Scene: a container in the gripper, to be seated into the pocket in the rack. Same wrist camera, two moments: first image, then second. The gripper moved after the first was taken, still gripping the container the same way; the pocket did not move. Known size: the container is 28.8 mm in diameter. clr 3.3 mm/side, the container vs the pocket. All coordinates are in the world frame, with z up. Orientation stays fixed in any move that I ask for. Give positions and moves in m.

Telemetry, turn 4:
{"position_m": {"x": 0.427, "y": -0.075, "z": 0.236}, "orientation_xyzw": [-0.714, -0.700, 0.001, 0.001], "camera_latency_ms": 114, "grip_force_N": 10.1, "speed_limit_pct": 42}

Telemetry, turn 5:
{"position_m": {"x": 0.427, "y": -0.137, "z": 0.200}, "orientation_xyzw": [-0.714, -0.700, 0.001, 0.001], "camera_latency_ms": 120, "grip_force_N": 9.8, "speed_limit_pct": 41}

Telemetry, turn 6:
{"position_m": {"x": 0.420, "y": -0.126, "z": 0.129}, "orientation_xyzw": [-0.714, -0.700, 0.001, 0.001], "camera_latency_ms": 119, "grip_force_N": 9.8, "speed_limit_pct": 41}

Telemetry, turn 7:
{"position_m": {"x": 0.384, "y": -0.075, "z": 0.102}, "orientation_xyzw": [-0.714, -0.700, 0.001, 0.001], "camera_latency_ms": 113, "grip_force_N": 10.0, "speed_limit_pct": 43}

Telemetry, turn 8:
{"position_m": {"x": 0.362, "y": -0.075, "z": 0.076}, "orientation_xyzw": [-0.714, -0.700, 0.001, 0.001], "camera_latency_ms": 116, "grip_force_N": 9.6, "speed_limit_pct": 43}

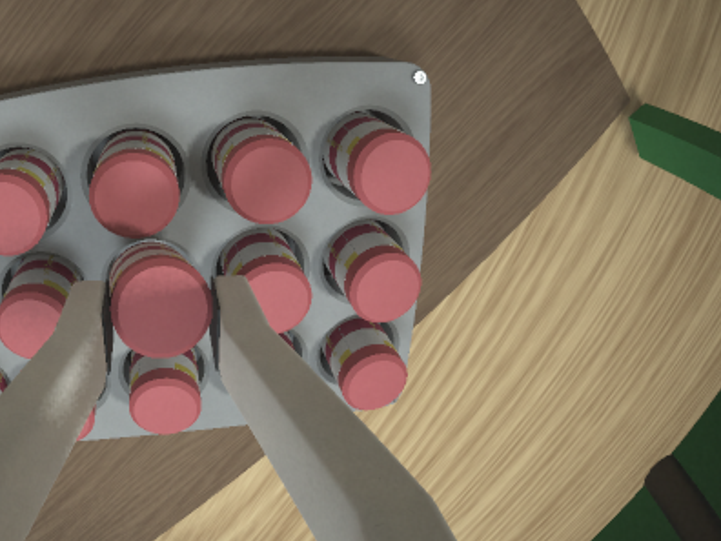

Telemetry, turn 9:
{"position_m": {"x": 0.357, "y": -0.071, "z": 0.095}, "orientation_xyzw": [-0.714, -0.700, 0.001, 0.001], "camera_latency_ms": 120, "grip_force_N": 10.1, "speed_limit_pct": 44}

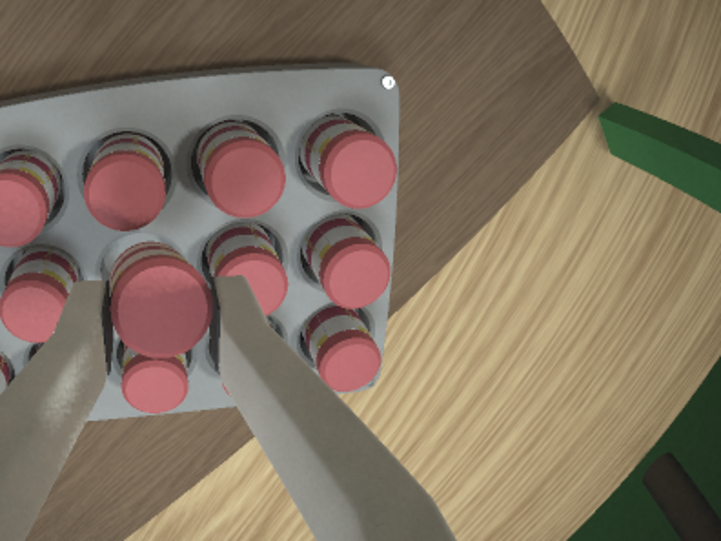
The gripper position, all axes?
{"x": 0.357, "y": -0.071, "z": 0.095}
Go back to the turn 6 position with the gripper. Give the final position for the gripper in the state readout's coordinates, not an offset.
{"x": 0.420, "y": -0.126, "z": 0.129}
